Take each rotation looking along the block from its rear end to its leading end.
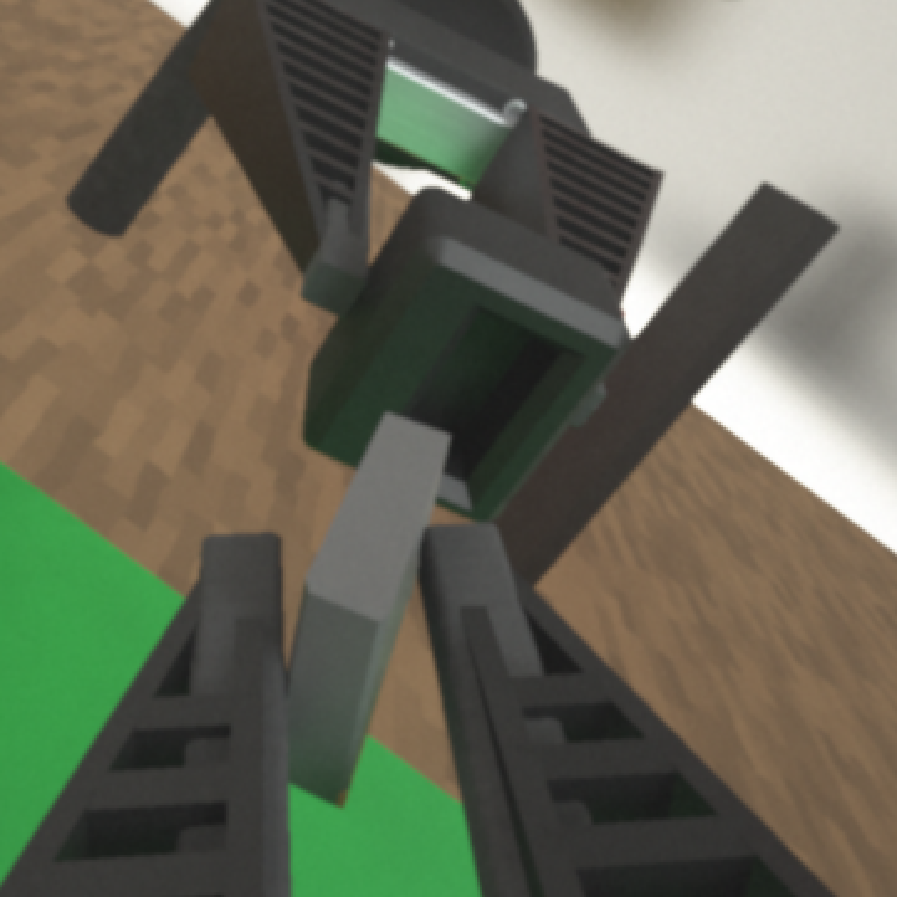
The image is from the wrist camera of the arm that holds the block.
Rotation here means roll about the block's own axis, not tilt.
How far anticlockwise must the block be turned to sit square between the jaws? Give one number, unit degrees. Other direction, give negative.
10
